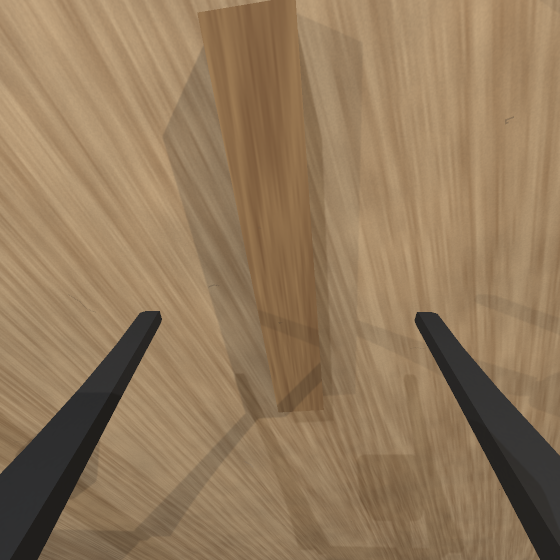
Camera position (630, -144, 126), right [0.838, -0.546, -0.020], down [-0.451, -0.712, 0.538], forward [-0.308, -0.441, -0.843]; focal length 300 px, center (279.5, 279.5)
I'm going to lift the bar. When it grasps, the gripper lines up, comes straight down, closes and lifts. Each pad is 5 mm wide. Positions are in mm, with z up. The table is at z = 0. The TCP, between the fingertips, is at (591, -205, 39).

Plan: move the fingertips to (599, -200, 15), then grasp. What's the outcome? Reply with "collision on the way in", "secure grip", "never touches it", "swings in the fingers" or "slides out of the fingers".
secure grip
